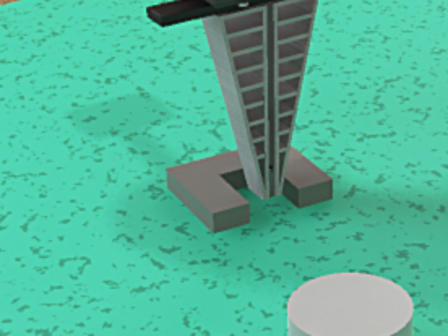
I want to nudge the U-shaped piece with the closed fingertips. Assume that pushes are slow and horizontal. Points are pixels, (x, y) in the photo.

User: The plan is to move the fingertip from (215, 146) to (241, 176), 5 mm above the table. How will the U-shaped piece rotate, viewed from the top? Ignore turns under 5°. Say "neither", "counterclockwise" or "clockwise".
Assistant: neither
